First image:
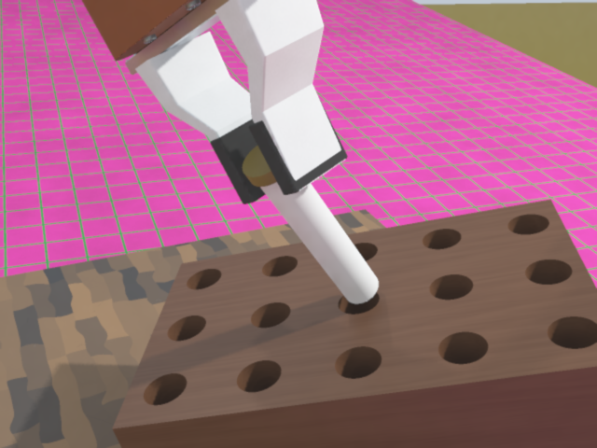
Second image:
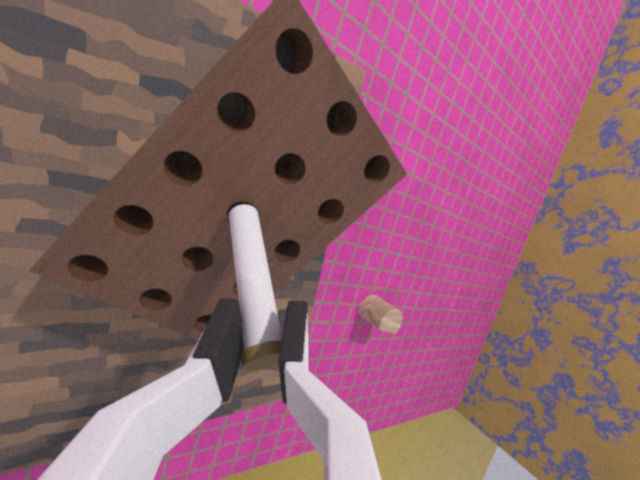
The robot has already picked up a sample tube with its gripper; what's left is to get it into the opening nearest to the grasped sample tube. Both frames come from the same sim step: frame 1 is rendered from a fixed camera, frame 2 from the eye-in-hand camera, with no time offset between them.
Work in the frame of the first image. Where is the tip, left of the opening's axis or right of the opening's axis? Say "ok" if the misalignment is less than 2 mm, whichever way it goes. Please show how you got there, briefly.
Tip at (362, 289), opening at (358, 301)
Gap along the axis ≈ 4.2 mm
Pushed straight in, it lands at (364, 297)
Its miss has a component of 6.6 px right
Scale that way ≈ 2.38 px/mm
Offset = 6.6 / 2.38 = 2.8 mm
Answer: right

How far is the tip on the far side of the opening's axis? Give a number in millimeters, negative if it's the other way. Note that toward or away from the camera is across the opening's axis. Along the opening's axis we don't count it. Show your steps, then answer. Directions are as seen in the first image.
The first image: tip at (362, 289), opening at (358, 301)
The second image: tip at (243, 213), opening at (242, 215)
Let g be the gap along the axis, d the offset away from the first image's camera, and s the offset to the right in the first image
s ≈ 2.8 mm
In the first image it looks 4.3 mm out along the axis: 0.82 g + 0.57 d = 4.3
In the second image it looks -1.0 mm out along the axis: 0.43 g - 0.6 d - 0.68 s = -1.0
Solving: g = 4.2 mm, d = 1.5 mm
Answer: 1.5

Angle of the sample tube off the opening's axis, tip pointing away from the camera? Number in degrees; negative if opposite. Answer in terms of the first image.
14
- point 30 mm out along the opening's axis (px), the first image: (343, 241)
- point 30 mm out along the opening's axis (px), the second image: (246, 241)
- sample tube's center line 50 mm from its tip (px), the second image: (255, 291)
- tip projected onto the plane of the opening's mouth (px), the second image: (242, 210)

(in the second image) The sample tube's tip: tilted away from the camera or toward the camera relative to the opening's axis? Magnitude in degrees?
toward, 21 degrees
